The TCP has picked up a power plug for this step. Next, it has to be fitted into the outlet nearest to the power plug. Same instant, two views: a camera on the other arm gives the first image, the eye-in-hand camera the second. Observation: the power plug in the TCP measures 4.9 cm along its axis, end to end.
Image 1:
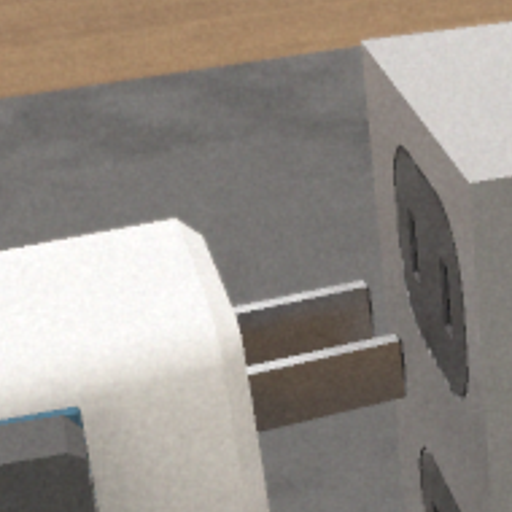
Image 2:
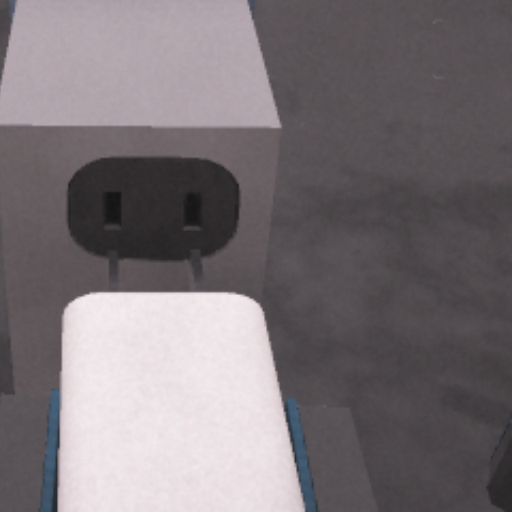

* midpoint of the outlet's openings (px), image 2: (152, 211)
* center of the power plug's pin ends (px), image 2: (153, 262)
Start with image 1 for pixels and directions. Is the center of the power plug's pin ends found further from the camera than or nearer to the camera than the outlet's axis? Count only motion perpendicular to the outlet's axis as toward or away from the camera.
further
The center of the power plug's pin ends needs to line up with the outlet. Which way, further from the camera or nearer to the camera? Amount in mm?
2.9 mm nearer
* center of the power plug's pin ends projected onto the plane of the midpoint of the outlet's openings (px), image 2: (152, 240)
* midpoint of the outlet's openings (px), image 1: (428, 270)
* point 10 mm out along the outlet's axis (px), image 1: (328, 288)
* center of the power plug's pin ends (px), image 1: (387, 336)
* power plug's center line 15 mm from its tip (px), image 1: (234, 370)
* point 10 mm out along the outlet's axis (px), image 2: (155, 258)
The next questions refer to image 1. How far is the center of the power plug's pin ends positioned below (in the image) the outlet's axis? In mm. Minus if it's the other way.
5.7
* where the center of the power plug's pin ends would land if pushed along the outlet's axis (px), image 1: (433, 327)
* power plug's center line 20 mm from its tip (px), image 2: (162, 373)
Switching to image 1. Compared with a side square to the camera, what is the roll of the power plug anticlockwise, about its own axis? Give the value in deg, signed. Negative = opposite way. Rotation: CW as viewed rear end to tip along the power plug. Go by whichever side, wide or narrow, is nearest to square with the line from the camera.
-28.6
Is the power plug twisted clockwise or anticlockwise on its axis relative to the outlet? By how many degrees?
0.0°
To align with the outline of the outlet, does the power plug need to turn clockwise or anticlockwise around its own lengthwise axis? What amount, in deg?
0.0°
